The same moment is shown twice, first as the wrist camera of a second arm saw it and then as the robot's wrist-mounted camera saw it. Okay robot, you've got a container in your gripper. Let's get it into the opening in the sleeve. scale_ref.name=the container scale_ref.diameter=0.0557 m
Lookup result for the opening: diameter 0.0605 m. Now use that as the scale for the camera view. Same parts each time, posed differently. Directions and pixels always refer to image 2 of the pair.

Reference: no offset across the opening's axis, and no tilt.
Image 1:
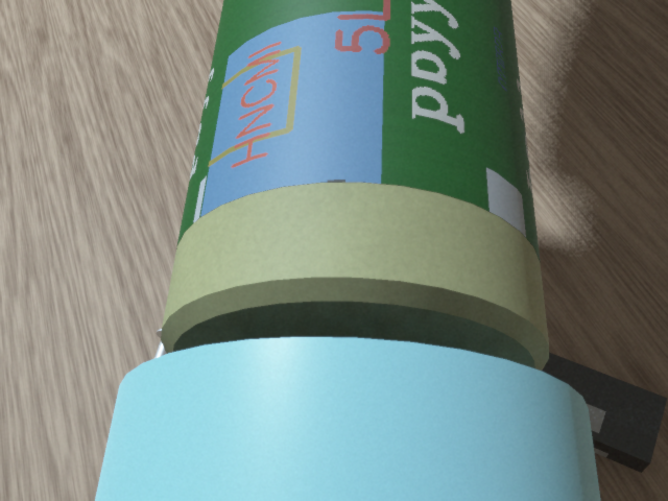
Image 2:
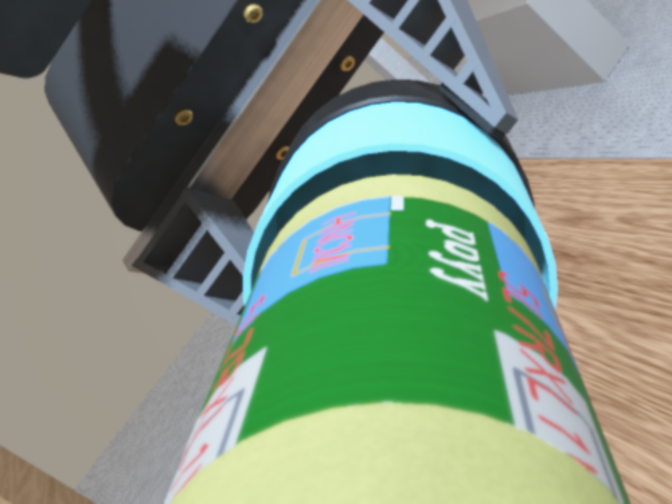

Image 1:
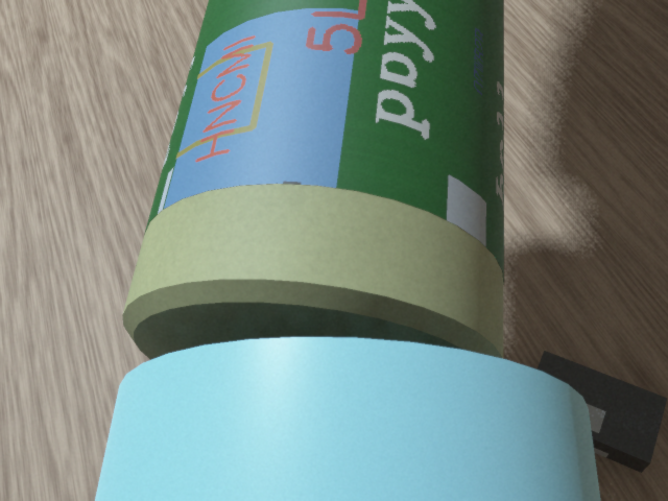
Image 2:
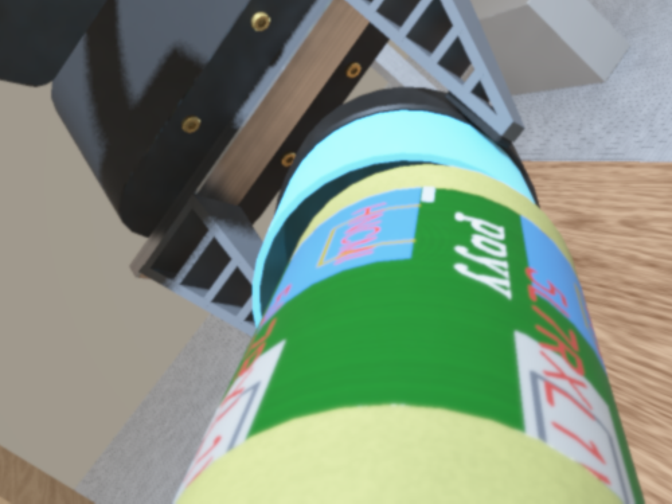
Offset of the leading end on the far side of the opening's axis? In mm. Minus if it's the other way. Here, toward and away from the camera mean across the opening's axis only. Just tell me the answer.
-4.1
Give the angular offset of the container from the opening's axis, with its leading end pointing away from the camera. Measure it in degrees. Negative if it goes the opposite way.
-1
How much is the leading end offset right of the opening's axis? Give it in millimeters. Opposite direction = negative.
+4.8
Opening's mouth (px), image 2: [408, 303]

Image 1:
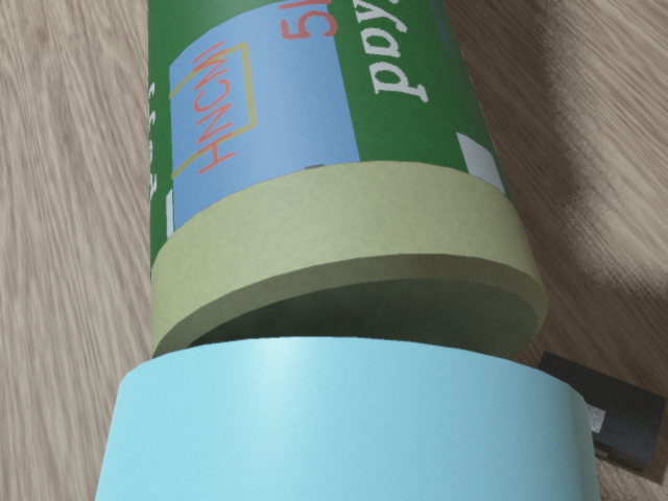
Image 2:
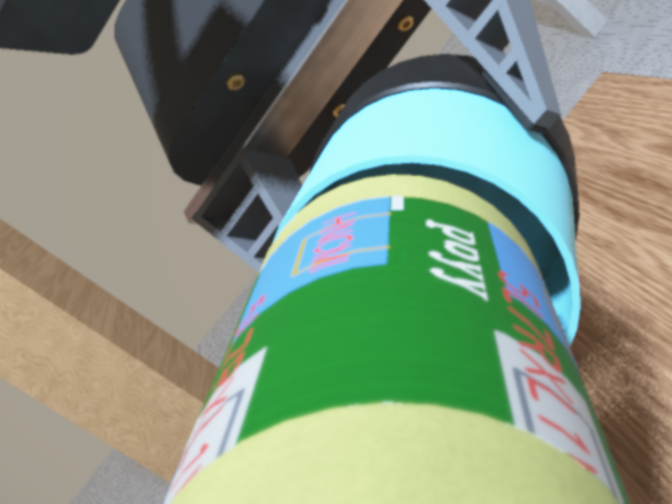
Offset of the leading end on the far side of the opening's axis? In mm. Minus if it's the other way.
-1.1
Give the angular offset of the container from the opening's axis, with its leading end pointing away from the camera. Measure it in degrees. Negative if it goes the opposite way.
+10
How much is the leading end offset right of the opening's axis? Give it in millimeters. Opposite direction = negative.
-3.3
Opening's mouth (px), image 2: [419, 299]

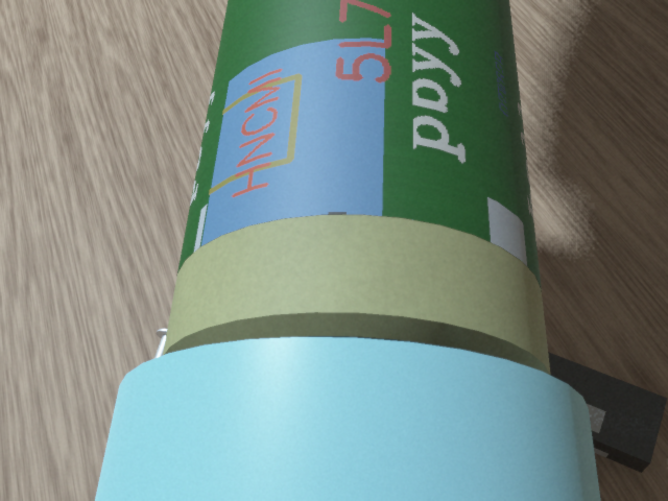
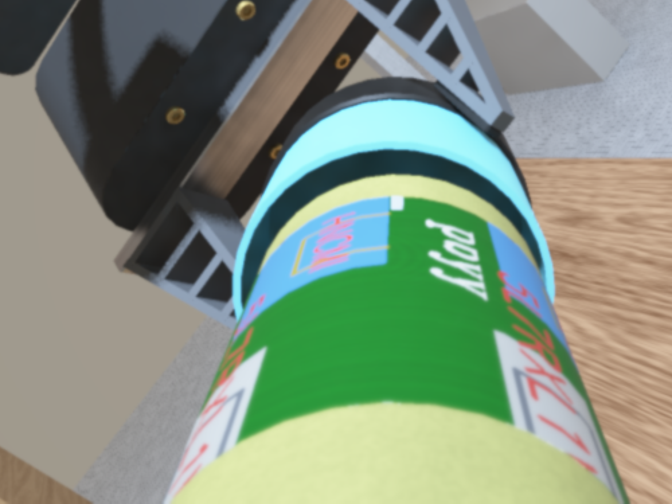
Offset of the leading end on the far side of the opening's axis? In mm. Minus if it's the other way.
+1.2
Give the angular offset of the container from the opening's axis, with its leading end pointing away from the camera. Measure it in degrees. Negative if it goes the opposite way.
0
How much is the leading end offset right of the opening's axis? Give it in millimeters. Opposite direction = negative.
+1.2
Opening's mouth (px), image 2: [393, 296]
